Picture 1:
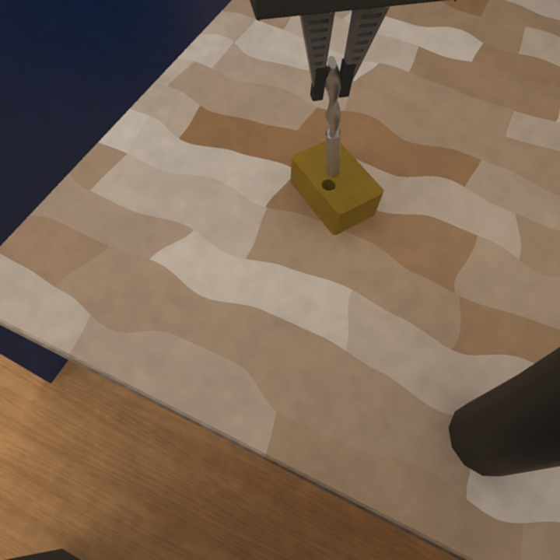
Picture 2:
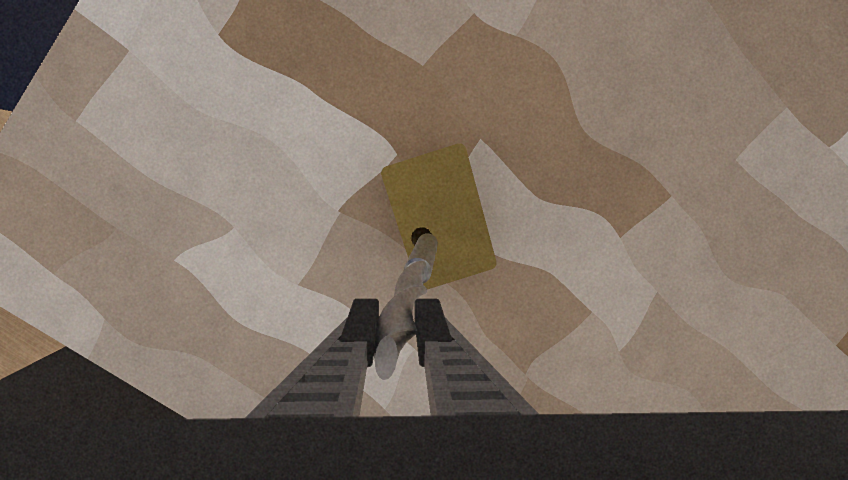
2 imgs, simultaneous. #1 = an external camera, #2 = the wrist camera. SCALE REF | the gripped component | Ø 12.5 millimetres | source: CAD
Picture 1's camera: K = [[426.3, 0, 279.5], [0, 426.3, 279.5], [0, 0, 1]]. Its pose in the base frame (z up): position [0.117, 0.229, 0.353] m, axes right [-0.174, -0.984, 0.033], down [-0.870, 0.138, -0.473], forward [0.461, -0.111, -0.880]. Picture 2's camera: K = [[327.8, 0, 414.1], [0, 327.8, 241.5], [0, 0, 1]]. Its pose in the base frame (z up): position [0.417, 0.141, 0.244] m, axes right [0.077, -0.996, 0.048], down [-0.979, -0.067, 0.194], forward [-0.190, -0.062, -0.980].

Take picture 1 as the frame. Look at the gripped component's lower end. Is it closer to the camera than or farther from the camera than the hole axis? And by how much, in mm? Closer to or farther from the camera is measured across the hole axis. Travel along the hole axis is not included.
1 mm farther

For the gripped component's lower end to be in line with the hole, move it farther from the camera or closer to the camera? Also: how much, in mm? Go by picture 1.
1 mm closer

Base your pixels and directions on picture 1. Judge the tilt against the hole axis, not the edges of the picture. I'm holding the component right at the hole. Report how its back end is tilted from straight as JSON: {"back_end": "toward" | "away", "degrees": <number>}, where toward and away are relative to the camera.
{"back_end": "toward", "degrees": 7}

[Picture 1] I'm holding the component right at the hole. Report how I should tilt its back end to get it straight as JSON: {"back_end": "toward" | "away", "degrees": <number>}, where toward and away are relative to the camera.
{"back_end": "away", "degrees": 7}

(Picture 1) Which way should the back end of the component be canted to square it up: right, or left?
It should be canted right.

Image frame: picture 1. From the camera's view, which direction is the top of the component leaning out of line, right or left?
Left
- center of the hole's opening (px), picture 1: (328, 184)
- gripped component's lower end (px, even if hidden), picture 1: (333, 173)
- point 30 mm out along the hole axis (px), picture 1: (333, 162)
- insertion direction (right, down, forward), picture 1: [-0.03, 0.47, 0.88]
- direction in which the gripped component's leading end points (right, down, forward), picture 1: [0.12, 0.40, 0.91]
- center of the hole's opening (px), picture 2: (421, 237)
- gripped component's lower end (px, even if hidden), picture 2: (427, 243)
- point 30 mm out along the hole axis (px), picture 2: (425, 247)
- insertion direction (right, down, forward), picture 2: [-0.05, -0.19, 0.98]
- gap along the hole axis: 16 mm
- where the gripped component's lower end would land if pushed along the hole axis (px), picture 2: (425, 238)
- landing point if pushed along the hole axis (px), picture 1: (331, 184)
